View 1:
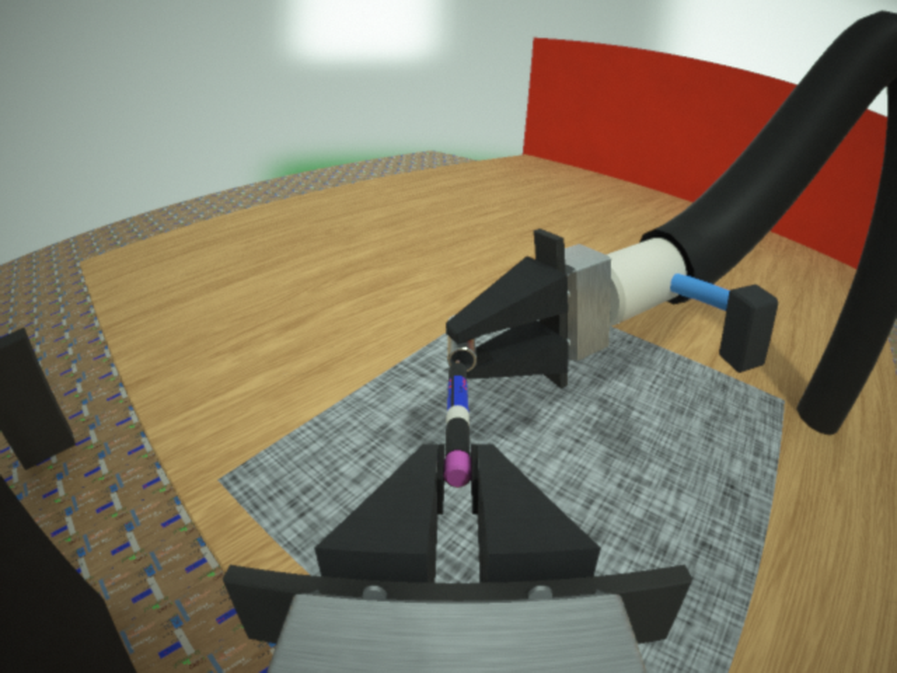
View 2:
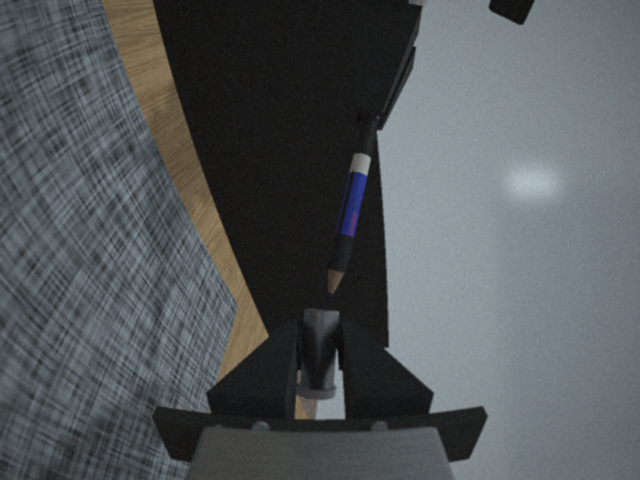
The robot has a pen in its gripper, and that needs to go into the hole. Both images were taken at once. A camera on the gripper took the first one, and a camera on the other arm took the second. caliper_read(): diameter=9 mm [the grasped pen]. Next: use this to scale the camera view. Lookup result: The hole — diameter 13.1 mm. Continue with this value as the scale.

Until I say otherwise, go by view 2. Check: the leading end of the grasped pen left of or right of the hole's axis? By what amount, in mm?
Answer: right, 3.0 mm

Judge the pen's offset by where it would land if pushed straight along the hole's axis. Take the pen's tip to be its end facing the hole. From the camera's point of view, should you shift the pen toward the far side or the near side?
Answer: The near side

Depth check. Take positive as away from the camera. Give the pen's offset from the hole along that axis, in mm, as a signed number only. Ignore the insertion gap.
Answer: +2.2

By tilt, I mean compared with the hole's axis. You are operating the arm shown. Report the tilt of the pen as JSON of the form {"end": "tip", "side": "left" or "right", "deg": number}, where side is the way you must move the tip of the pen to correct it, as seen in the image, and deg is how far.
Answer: {"end": "tip", "side": "right", "deg": 10}

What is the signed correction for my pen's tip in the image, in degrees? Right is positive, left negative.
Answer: 10°

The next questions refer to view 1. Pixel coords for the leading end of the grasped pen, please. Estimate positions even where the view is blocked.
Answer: [457, 360]

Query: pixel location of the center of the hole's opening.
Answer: [462, 360]

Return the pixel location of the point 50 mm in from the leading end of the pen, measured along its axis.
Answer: [457, 400]

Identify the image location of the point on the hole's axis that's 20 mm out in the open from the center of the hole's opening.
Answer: [462, 380]

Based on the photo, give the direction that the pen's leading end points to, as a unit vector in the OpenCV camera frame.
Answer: [0.02, -0.30, 0.95]

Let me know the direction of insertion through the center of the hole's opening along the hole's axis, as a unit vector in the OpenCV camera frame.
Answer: [0.01, -0.46, 0.89]

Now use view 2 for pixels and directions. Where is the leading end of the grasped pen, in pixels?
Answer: [328, 300]

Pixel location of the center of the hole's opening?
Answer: [321, 310]

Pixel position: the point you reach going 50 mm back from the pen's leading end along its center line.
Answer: [352, 201]

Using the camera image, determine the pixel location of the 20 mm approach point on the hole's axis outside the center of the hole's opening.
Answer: [324, 268]

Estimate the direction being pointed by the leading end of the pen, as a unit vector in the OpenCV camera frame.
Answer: [-0.23, 0.96, -0.14]

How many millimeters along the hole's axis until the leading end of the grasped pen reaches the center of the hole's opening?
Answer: 4.8 mm

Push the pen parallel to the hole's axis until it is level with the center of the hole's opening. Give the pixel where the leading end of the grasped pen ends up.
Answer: [328, 310]

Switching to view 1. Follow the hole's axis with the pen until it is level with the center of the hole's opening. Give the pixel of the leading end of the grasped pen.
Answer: [457, 356]
